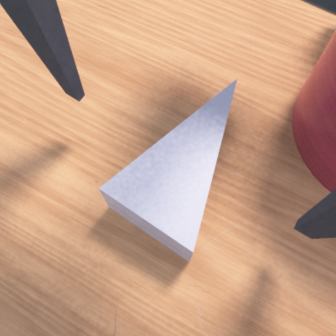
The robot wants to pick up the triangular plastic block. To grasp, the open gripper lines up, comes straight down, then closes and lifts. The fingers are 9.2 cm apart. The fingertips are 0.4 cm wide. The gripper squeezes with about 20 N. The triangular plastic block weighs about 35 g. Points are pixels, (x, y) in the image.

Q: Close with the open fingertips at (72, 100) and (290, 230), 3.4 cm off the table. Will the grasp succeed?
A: No
